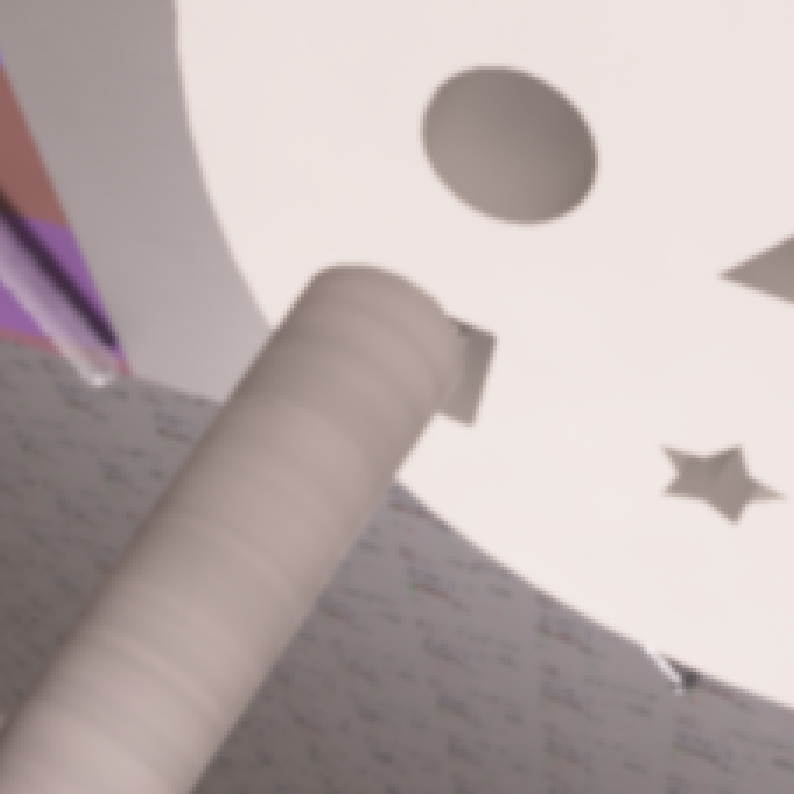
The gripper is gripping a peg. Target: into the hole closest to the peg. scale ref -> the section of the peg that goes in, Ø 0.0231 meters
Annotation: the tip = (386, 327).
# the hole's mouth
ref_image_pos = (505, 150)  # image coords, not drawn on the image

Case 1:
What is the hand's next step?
It's lined up and straight, so guide it straight in.

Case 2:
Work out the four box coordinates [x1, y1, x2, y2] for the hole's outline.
[420, 66, 597, 225]

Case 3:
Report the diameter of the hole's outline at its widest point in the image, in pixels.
187 px

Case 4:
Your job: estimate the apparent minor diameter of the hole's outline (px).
147 px

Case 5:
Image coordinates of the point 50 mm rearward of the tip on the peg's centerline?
(173, 642)

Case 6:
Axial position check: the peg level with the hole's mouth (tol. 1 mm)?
No

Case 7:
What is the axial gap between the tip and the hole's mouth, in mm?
30.0 mm

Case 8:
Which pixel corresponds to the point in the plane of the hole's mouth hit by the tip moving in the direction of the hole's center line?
(505, 149)
